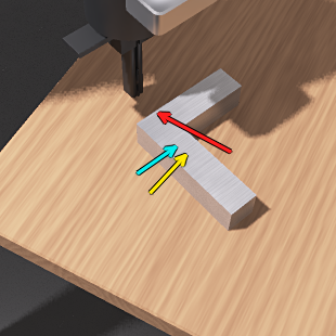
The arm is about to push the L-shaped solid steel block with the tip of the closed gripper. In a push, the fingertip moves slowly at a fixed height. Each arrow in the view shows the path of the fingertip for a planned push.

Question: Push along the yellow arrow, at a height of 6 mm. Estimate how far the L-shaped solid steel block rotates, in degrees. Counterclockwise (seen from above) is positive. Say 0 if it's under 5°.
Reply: 0
